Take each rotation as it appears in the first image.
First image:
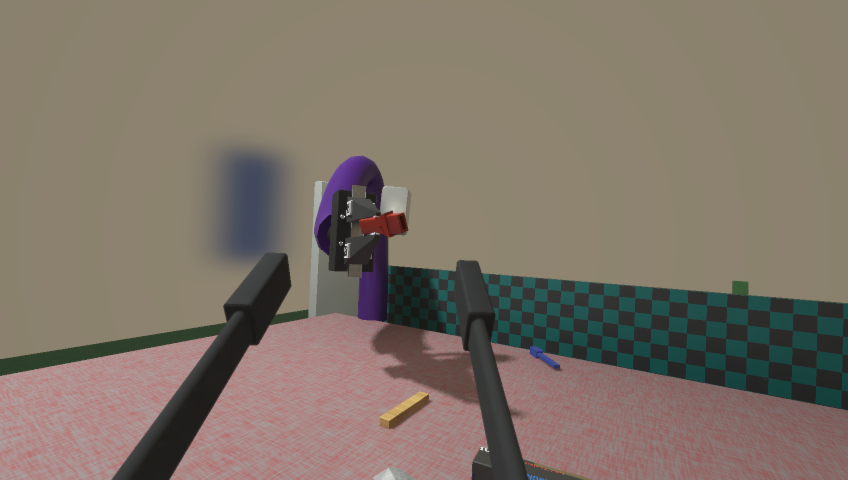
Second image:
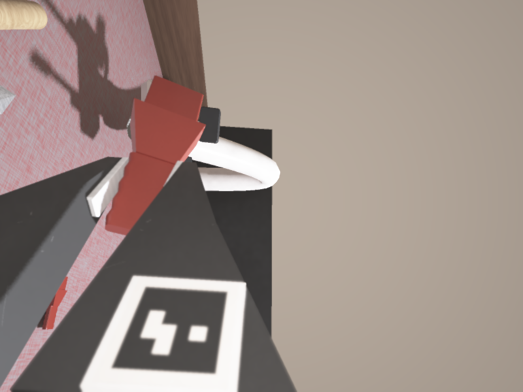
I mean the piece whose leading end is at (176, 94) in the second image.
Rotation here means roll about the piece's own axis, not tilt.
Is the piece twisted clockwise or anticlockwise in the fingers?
anticlockwise
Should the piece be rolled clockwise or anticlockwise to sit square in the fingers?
clockwise
